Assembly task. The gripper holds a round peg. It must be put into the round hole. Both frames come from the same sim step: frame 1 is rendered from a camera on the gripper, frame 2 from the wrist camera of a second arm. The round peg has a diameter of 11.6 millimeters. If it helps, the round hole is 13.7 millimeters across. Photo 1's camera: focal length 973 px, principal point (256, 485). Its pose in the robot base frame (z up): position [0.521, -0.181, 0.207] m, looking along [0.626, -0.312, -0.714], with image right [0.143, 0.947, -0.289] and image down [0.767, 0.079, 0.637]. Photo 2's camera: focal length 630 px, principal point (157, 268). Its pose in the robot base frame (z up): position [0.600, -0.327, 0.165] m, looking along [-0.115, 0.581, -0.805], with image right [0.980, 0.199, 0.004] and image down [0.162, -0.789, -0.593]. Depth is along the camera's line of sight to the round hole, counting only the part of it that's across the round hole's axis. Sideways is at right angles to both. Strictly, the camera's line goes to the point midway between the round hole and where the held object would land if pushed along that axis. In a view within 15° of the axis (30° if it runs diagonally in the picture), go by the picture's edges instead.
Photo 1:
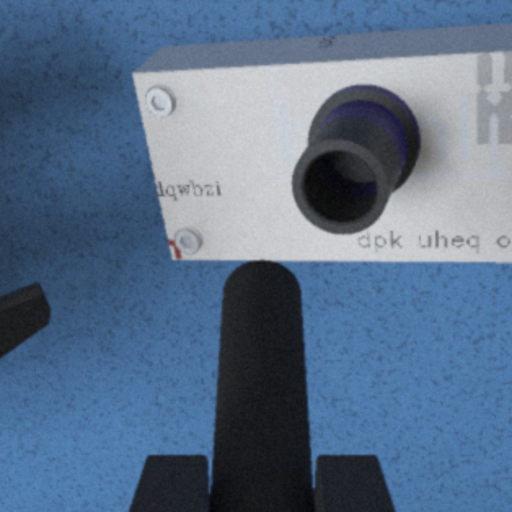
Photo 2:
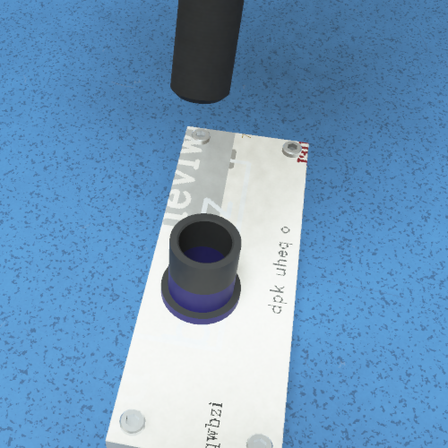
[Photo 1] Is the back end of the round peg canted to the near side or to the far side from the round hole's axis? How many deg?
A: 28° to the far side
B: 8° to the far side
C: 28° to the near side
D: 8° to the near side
D
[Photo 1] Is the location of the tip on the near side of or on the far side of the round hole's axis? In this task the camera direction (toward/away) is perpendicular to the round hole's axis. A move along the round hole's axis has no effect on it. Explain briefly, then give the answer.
Photo 1: tip at (261, 291), round hole at (339, 188)
Photo 2: tip at (199, 94), round hole at (205, 240)
Let g be the gap along the axis, d the offset away from photo 1's camera, and s the offset to the right in photo 1
s ≈ -2.9 mm
In photo 1 it looks 18.0 mm out along the axis: 0.46 g + 0.89 d + 0.02 s = 18.0
In photo 2 it looks 28.2 mm out along the axis: 0.63 g - 0.47 d + 0.62 s = 28.2
Solving: g = 45.3 mm, d = -3.1 mm
So: Near side
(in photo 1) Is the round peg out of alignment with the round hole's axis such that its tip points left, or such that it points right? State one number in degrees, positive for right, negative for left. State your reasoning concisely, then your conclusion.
Tip at (261, 291)
30 mm back along its center line: (262, 412)
If it were straight, that would be at (194, 410)
The difference has a component of 60.1 px right
At about 8.01 px/mm, that's 60.1 / 8.01 = 7.5 mm
Its back end leans asin(7.5 / 30) = 14° that way, so its tip points left
So: -14
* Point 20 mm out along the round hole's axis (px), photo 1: (312, 238)
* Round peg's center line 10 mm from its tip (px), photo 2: (205, 42)
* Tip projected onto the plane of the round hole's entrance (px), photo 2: (189, 240)
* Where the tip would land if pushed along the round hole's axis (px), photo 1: (333, 167)
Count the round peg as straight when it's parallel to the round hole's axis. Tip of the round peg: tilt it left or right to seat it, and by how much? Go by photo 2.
Right by 3°
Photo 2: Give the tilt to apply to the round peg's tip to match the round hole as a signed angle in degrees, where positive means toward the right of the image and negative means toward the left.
+3°
